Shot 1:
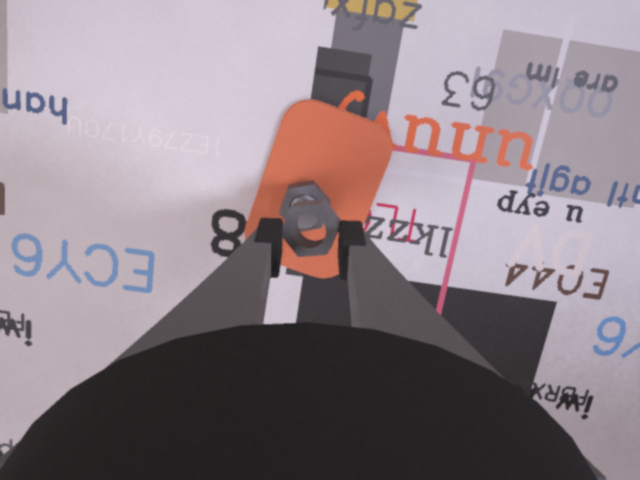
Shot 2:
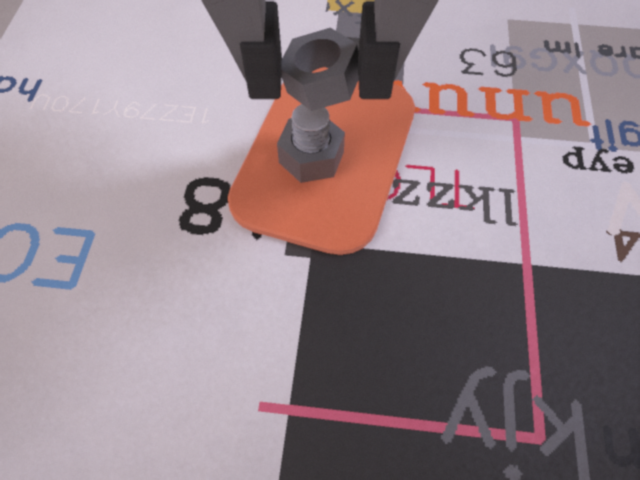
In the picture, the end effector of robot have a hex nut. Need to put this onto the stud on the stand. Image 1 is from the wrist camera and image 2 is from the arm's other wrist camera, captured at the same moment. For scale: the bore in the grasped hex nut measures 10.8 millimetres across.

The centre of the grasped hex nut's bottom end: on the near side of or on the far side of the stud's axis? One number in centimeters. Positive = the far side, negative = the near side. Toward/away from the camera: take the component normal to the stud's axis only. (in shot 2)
0.0
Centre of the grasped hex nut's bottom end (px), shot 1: (314, 224)
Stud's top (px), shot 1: (304, 215)
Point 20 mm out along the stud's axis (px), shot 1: (302, 231)
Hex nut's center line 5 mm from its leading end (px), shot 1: (311, 228)
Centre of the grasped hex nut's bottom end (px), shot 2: (324, 83)
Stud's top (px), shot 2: (310, 115)
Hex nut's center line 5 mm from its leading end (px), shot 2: (320, 67)
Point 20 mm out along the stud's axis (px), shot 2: (309, 52)
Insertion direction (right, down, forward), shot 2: [0.00, 0.51, 0.86]
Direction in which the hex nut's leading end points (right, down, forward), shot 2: [0.20, 0.51, 0.84]
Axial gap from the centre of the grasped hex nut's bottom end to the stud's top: 1.1 cm
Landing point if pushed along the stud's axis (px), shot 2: (324, 115)
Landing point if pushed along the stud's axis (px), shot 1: (314, 215)

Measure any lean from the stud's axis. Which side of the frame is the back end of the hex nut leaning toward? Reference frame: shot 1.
Left
